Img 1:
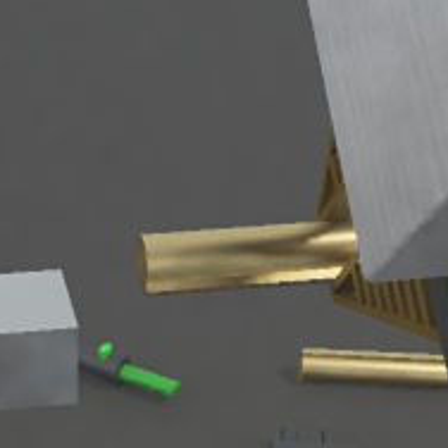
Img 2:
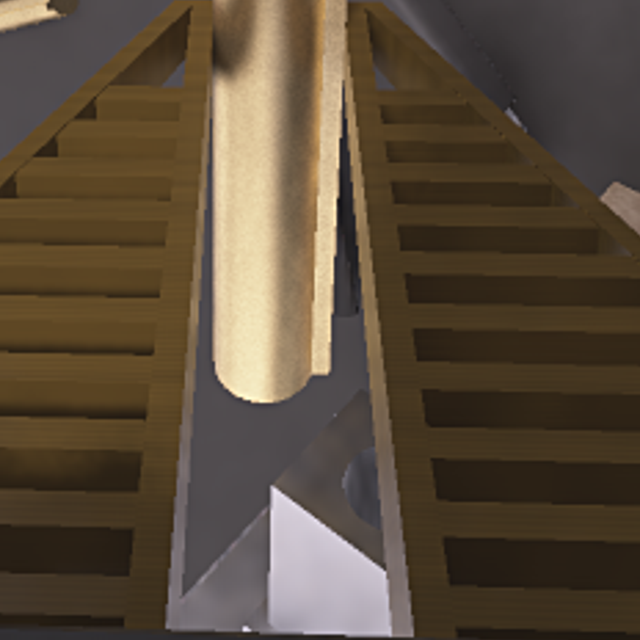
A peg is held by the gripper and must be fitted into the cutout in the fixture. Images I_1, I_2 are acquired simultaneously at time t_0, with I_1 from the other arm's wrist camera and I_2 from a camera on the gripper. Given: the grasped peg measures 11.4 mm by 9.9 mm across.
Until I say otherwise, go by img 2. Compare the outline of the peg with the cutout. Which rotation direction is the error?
Counterclockwise
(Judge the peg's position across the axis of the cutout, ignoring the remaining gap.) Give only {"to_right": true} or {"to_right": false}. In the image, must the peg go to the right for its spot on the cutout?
{"to_right": true}
